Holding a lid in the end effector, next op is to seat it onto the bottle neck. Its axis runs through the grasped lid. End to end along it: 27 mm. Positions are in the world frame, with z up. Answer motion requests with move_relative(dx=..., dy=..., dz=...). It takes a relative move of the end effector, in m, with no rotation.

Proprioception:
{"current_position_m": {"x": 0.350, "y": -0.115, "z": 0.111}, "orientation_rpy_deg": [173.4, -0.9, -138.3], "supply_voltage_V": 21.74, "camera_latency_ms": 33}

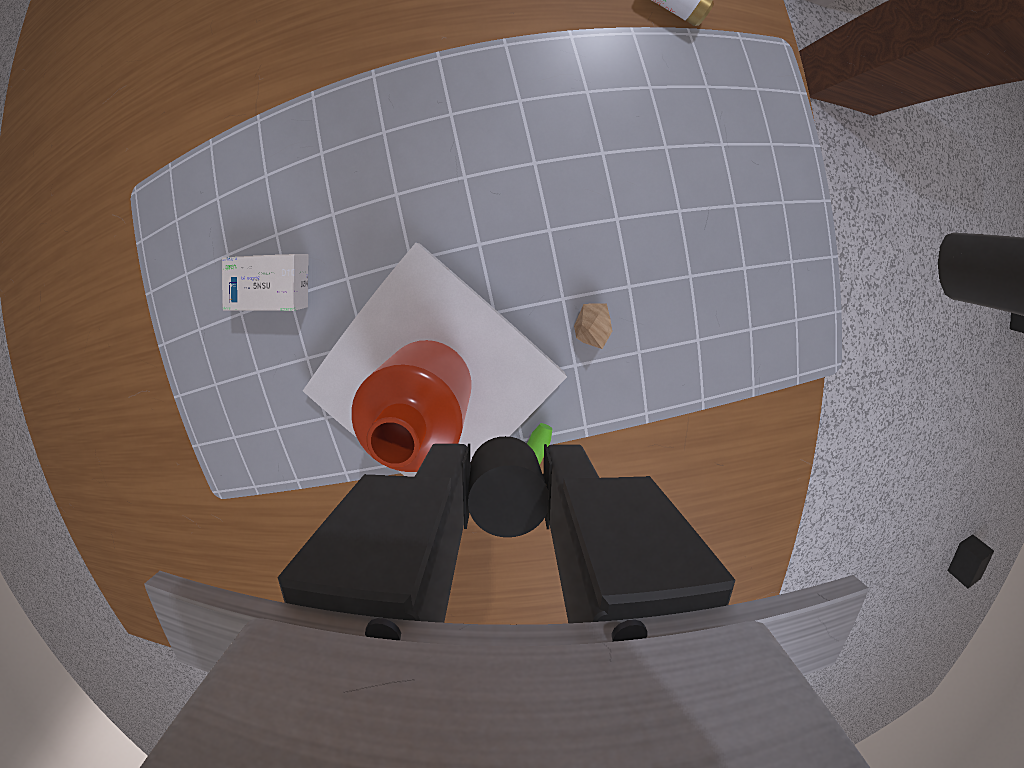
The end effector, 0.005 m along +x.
move_relative(dx=0.005, dy=0.000, dz=0.000)

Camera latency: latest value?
33 ms

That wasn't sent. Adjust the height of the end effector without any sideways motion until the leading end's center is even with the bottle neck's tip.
move_relative(dx=0.000, dy=0.000, dz=-0.010)
